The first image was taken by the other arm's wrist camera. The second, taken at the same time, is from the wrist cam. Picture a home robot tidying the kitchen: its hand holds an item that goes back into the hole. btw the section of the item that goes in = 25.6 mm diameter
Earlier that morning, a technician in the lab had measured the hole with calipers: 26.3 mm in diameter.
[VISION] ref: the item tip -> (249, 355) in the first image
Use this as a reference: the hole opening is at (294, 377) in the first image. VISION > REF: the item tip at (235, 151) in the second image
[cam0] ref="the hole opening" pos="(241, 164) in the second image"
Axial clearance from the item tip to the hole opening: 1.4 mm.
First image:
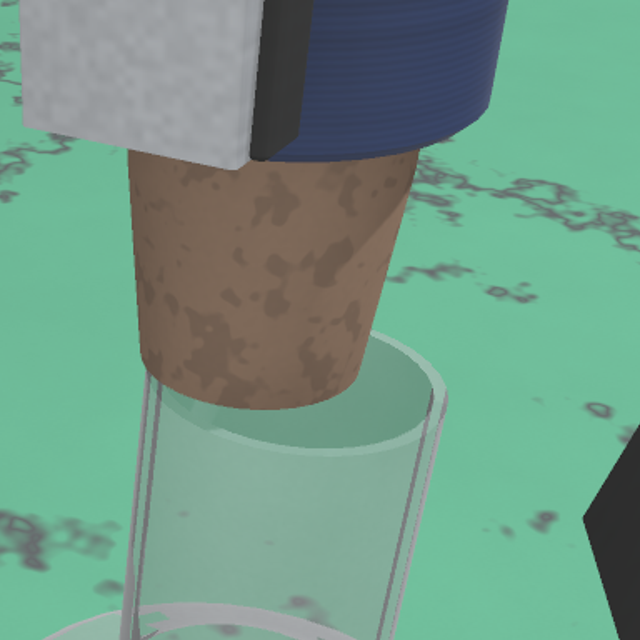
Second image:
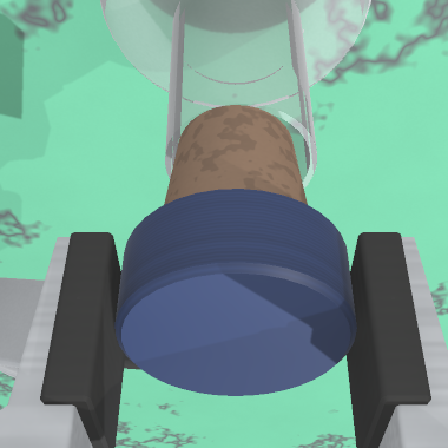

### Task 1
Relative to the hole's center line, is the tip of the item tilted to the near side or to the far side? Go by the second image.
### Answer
Far side
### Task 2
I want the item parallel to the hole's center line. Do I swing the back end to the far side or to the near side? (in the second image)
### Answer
Far side
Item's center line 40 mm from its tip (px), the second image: (235, 335)
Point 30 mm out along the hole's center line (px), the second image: (245, 293)
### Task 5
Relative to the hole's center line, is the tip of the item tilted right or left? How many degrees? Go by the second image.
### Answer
Right, 1 deg
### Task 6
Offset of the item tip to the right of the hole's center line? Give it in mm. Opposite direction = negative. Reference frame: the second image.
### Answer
-0.9
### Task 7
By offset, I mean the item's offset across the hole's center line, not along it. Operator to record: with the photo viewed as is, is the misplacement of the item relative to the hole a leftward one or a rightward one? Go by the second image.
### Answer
Leftward
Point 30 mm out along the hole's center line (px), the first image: (344, 73)
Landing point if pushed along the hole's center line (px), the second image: (235, 146)
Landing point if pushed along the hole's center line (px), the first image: (247, 368)
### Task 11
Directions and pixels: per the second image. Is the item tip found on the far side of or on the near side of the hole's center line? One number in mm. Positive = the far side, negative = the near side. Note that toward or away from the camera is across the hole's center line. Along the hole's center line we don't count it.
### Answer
-4.6
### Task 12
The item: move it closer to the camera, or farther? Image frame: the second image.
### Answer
Farther
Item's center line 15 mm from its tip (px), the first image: (263, 211)
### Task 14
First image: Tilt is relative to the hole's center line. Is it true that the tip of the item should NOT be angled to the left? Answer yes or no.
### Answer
no
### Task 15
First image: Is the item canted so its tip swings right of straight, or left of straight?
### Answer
Right
